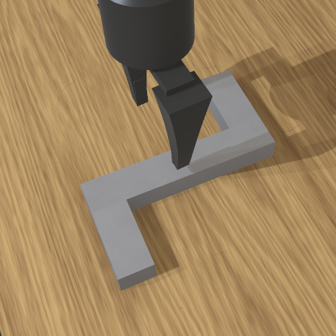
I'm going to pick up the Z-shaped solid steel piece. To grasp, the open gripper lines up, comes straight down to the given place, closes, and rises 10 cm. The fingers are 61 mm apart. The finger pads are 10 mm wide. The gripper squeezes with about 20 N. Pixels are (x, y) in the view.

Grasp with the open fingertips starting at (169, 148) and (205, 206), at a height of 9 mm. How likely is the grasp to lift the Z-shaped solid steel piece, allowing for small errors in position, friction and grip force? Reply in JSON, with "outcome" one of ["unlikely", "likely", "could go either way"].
{"outcome": "likely"}
